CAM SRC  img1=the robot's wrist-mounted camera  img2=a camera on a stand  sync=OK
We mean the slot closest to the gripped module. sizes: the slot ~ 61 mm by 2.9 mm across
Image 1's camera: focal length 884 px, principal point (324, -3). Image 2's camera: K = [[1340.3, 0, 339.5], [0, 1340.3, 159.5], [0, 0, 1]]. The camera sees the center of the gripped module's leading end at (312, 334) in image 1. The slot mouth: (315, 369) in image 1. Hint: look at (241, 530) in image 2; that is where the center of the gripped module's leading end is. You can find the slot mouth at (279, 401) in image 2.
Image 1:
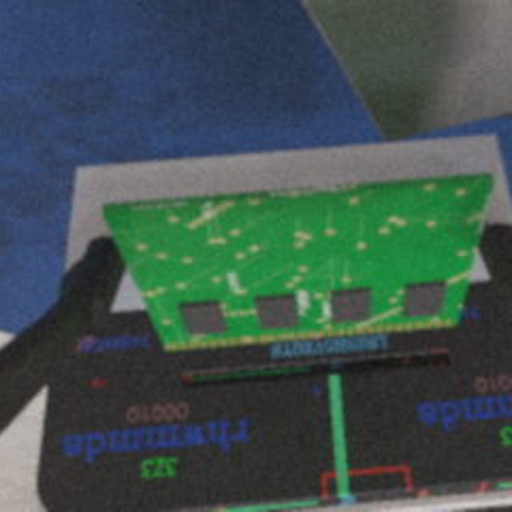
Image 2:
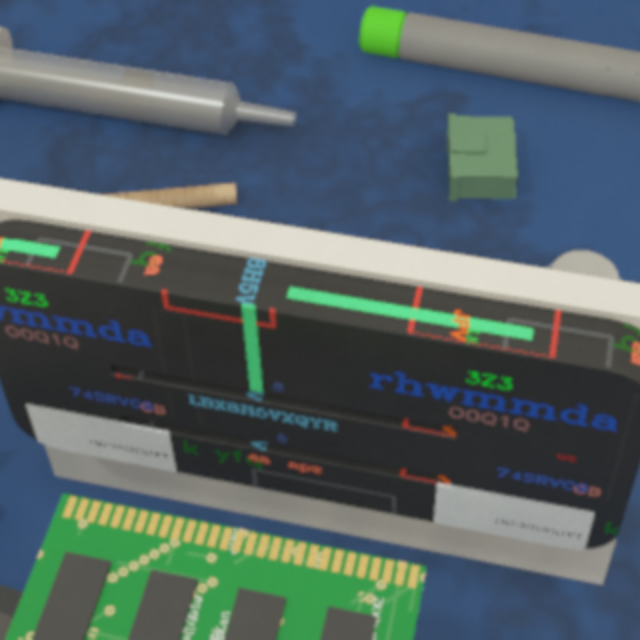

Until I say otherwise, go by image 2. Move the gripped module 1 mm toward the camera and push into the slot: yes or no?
No. That move goes the wrong way. Shift the gripped module 1 mm away from the camera. Then push it straight in.
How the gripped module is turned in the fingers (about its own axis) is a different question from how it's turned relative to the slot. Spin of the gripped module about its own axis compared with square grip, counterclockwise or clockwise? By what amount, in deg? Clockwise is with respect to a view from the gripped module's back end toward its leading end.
2° counterclockwise
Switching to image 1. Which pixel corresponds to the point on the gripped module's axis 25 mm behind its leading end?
(307, 287)
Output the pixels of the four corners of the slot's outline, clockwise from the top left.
(182, 374), (447, 351), (449, 364), (181, 387)
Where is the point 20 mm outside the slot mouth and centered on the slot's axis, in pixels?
(313, 339)
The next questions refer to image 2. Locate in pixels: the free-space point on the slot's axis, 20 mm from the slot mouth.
(249, 504)
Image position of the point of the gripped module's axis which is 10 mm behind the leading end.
(224, 589)
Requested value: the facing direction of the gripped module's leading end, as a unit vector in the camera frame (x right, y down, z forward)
[0.21, -0.72, 0.66]
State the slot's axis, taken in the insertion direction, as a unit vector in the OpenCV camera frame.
[0.21, -0.72, 0.66]
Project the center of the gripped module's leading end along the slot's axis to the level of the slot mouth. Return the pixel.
(279, 398)
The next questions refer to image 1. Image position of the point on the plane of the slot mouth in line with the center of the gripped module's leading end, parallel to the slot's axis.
(315, 372)
